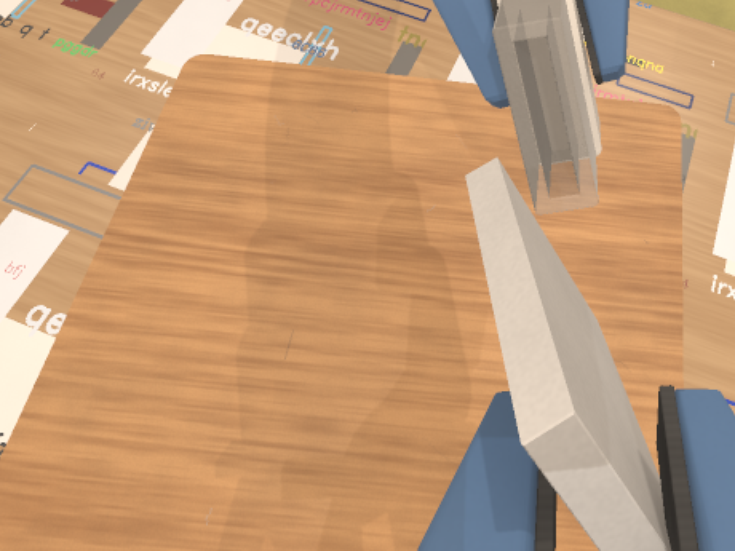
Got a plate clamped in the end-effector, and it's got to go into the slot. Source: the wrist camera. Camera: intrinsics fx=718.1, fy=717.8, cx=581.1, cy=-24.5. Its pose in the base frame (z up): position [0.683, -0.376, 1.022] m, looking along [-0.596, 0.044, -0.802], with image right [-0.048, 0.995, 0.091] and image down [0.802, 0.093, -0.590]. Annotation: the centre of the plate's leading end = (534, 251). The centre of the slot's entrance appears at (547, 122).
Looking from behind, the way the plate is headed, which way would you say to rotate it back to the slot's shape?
Clockwise.
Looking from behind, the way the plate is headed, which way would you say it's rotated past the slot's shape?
Counterclockwise.
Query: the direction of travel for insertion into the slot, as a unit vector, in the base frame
[-0.83, 0.00, -0.57]
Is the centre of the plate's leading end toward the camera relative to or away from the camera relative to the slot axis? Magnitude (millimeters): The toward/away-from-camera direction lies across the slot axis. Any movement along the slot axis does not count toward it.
Away, 1.9 mm
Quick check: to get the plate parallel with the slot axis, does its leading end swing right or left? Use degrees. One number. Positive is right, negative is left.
14
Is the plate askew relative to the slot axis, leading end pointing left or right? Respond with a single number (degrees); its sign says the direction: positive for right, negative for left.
-14
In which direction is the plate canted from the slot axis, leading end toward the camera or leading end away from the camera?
Away
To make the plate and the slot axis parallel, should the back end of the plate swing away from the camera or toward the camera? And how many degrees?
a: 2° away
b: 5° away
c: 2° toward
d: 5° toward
b
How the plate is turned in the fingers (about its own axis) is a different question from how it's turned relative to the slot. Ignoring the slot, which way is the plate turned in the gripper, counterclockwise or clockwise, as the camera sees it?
It's turned counterclockwise in the gripper.
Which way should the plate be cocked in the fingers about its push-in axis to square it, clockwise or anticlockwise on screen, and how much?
clockwise, 26°
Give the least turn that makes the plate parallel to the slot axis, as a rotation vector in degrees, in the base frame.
[8, 5, -11]
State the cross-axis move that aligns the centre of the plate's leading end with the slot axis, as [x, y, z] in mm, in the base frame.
[-1.1, 0.7, 1.6]
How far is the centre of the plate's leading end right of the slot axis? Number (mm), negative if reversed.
-0.7
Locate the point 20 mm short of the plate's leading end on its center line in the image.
(563, 339)
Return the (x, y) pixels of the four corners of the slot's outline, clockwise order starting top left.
(513, 42), (545, 37), (579, 195), (549, 199)
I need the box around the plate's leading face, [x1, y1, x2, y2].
[465, 156, 597, 336]
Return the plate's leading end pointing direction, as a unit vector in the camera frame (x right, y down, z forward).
[-0.26, -0.25, 0.93]
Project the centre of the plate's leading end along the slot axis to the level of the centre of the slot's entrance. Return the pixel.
(543, 129)
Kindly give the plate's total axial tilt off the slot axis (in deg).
15°
